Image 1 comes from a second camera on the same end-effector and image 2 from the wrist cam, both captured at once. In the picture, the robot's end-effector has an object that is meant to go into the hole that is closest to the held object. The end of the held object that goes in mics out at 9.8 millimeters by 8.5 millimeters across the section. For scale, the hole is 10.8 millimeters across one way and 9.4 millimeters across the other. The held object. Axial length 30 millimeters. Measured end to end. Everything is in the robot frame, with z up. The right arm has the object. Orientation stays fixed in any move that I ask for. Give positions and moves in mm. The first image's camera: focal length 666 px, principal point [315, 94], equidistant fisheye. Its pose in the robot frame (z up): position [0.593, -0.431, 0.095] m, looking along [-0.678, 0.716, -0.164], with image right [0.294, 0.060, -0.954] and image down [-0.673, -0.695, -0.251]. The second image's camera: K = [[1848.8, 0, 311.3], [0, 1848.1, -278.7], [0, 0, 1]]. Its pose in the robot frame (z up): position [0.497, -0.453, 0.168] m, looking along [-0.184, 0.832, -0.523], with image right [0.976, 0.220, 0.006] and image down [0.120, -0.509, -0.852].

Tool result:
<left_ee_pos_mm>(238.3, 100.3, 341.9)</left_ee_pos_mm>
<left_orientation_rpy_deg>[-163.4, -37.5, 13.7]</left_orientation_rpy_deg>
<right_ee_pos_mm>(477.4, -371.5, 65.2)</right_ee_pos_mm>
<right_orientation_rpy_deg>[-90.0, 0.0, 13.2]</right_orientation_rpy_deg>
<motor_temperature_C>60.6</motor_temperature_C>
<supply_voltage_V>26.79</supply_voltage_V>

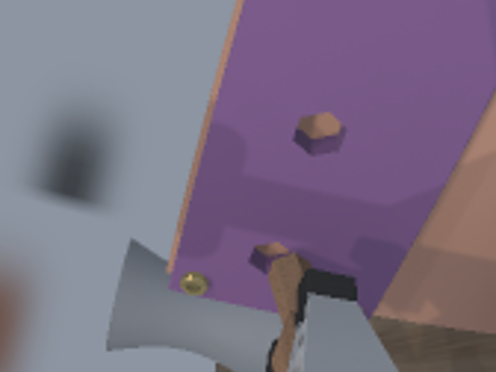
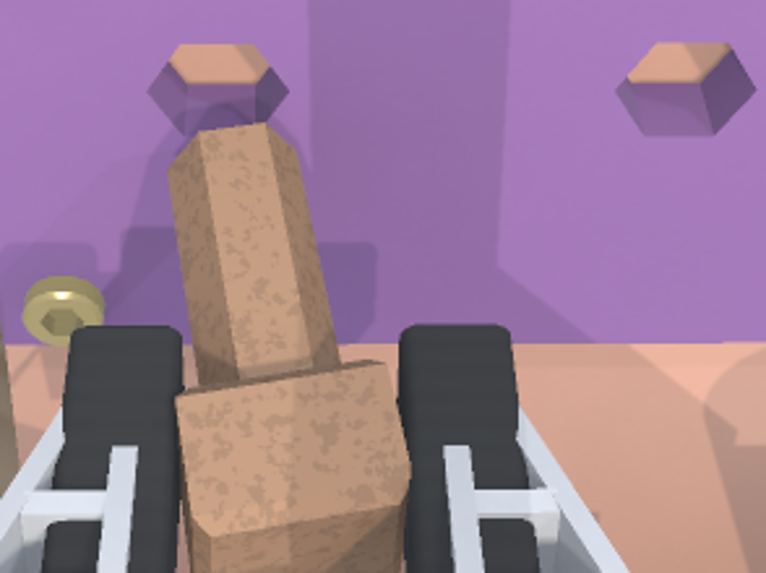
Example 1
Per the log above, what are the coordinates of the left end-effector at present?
(238.3, 100.3, 341.9)

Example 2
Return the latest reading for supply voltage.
26.79 V

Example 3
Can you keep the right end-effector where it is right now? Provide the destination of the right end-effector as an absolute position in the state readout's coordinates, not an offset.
(477.4, -371.5, 65.2)
